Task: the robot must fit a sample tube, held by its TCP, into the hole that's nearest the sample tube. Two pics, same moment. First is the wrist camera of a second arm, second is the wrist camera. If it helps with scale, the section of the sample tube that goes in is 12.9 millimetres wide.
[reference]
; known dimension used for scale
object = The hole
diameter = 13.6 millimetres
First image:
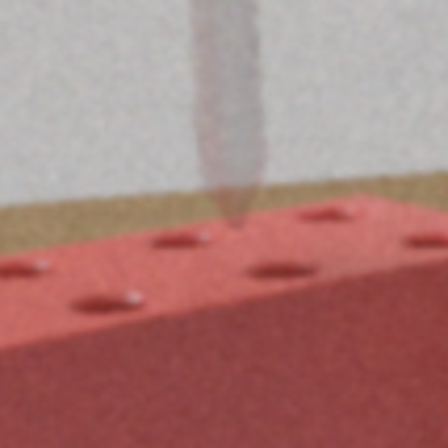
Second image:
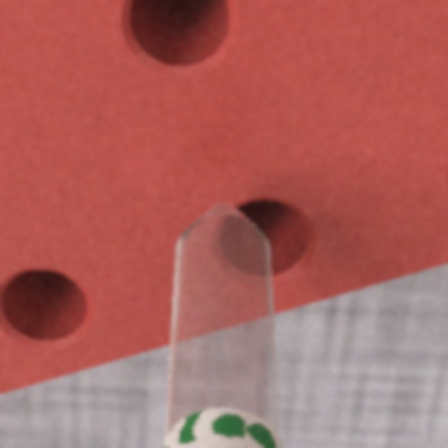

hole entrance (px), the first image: (281, 270)
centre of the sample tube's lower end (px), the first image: (235, 226)
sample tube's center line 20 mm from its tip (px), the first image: (229, 123)
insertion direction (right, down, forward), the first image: [0.05, 0.98, 0.18]
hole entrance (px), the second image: (263, 242)
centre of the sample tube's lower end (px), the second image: (223, 211)
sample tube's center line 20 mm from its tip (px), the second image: (223, 291)
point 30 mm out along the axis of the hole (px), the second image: (272, 360)
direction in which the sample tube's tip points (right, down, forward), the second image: [0.00, -0.63, 0.77]
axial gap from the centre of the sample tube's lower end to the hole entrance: 7.2 mm
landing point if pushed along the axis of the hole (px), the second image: (222, 187)
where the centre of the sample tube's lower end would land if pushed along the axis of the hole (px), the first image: (237, 263)
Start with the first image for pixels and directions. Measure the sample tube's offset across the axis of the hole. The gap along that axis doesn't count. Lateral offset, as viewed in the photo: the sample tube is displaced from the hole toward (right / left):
Left
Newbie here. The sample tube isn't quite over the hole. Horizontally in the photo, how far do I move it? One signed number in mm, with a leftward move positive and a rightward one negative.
-8.2 mm
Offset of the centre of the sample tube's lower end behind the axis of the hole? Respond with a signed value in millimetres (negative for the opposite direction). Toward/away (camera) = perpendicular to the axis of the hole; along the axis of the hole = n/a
+7.8
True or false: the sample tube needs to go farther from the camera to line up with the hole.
False
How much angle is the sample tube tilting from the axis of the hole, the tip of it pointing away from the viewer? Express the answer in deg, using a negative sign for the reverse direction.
+1
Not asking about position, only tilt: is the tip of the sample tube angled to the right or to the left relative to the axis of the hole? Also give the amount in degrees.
1° right
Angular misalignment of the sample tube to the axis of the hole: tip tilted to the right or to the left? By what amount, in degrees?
1° right
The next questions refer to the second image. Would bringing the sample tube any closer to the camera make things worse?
Yes
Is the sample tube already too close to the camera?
Yes
